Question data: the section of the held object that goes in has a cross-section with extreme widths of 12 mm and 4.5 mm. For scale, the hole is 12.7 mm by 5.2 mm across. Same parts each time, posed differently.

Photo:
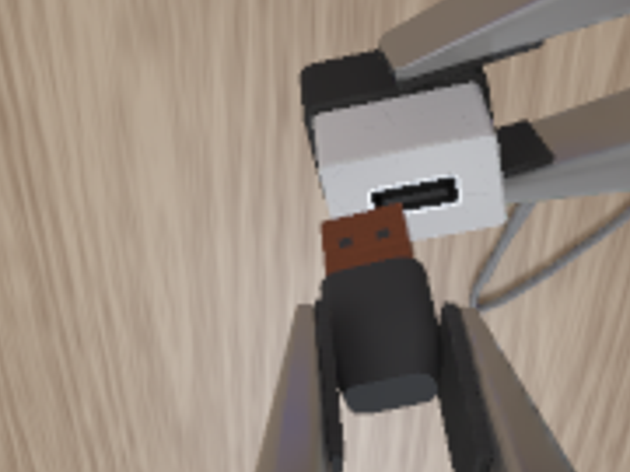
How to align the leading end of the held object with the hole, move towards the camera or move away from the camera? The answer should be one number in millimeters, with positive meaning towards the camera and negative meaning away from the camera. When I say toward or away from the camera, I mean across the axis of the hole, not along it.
-2.8
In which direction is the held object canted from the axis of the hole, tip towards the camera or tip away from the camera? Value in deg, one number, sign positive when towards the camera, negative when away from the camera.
-0.1
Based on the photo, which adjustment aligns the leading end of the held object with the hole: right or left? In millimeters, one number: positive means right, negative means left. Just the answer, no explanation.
7.9
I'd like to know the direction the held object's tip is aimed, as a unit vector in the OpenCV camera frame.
[0.02, -0.60, 0.80]

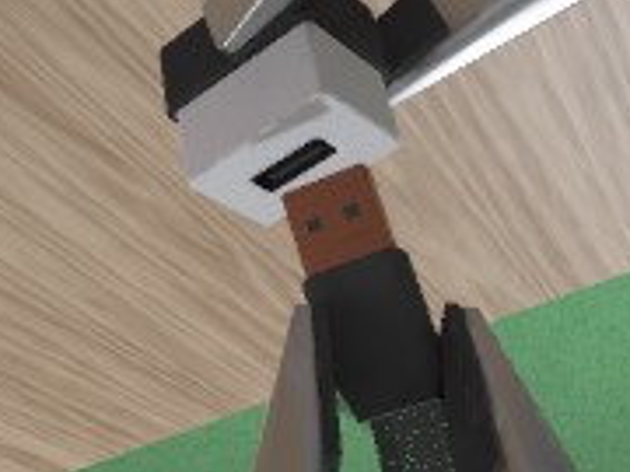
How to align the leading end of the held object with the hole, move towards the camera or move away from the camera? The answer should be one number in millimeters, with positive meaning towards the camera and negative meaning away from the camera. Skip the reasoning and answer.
-2.7
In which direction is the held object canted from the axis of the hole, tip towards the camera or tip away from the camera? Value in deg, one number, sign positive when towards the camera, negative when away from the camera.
19.6
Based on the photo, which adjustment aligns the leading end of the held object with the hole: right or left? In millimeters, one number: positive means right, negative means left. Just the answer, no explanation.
-3.7
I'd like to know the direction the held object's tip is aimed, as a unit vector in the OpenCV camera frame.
[-0.27, -0.91, 0.33]
